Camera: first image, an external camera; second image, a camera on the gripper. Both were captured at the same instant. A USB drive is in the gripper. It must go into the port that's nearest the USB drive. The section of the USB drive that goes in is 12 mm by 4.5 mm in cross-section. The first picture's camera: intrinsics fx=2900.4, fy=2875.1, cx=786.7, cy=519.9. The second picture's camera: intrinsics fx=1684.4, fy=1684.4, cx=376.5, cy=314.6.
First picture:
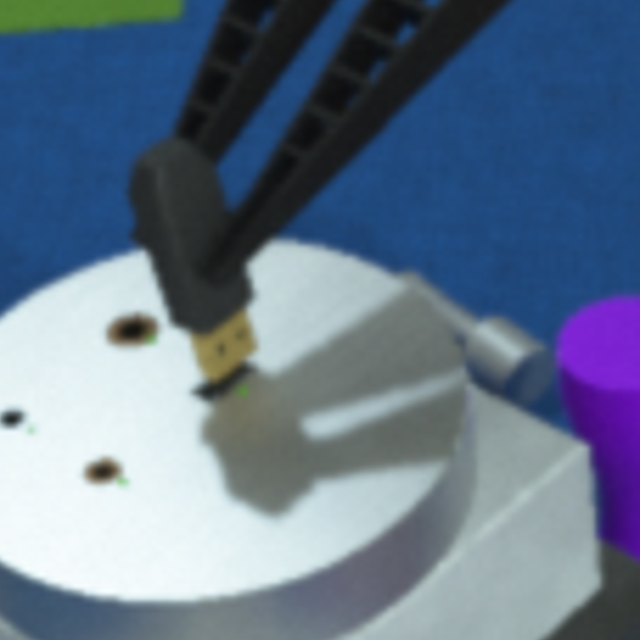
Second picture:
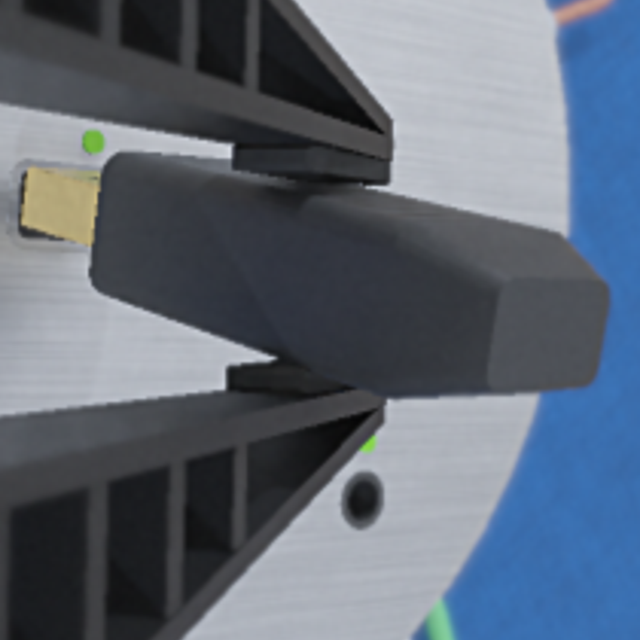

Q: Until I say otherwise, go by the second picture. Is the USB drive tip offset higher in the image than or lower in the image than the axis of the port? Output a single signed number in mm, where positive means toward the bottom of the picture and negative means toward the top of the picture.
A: -0.8
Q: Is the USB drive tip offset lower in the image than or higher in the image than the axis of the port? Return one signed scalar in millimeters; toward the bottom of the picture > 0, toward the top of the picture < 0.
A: -0.8
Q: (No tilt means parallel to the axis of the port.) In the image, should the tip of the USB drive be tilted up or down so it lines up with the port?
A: down
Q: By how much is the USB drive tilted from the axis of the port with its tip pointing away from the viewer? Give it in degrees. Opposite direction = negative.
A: 1
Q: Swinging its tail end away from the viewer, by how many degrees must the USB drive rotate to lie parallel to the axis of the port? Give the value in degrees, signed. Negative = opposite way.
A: 1
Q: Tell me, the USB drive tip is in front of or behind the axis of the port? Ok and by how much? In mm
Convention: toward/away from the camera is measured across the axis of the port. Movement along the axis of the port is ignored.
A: In front, 2.1 mm
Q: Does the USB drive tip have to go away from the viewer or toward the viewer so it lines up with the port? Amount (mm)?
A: Away, 2.1 mm
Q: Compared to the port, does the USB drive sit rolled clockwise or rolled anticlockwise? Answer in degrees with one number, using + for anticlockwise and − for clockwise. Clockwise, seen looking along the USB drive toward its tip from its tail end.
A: 1
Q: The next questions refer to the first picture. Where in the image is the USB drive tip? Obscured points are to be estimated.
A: (230, 362)
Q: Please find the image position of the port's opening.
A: (222, 380)
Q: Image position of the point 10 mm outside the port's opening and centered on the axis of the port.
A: (215, 342)
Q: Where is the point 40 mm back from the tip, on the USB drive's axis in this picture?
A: (174, 190)
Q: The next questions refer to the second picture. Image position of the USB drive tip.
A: (90, 199)
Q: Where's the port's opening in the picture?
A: (88, 209)
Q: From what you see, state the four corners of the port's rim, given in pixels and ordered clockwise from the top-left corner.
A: (20, 169), (155, 183), (152, 247), (17, 237)
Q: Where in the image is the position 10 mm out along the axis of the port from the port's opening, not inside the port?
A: (162, 209)
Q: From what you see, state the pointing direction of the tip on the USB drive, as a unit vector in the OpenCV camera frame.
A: [-0.66, -0.21, 0.72]
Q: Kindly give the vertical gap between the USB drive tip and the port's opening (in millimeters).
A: 3.4 mm
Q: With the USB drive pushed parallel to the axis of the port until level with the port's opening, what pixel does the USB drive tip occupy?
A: (66, 199)
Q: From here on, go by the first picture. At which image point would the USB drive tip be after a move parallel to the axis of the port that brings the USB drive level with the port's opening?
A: (233, 375)
